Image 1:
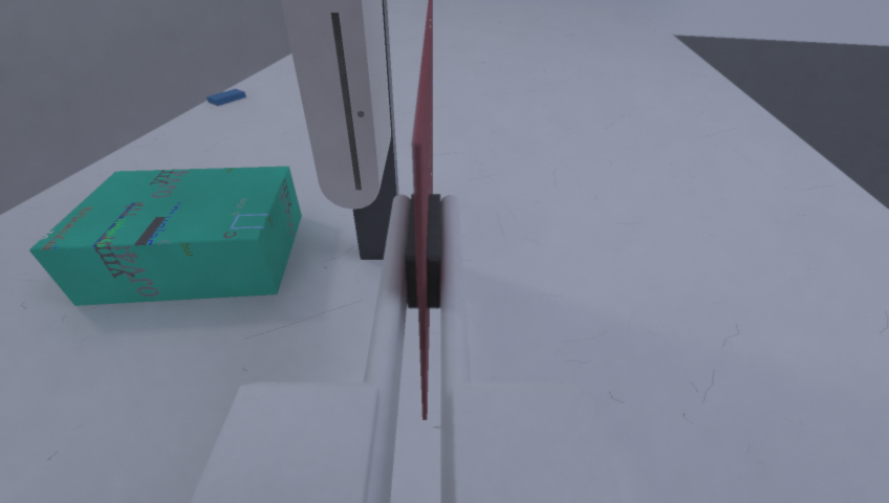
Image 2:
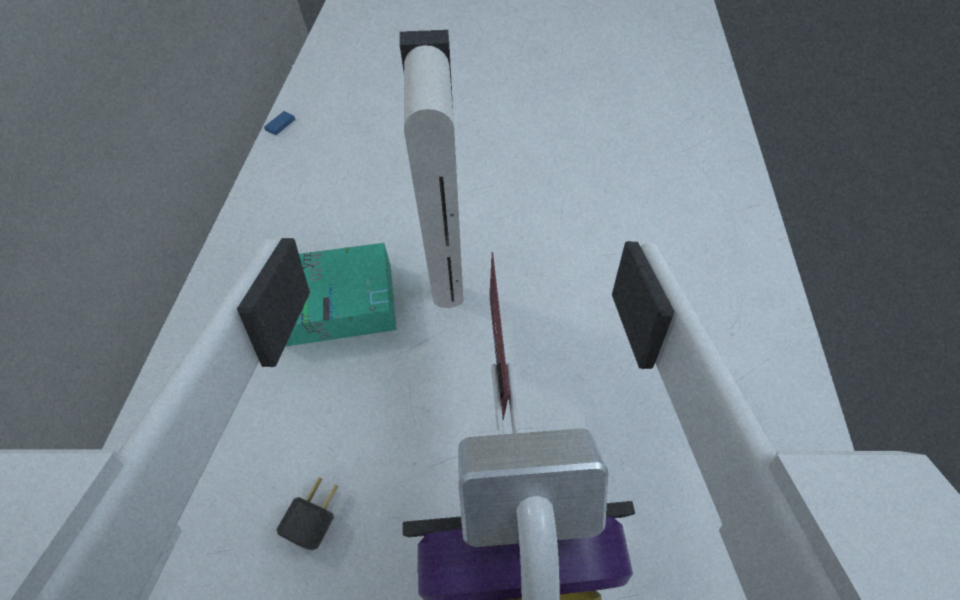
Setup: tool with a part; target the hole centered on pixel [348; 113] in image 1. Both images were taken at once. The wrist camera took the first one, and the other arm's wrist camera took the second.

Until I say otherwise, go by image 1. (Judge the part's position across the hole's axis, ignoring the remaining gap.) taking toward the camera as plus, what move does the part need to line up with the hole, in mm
-14.4 mm
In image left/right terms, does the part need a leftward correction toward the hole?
Yes
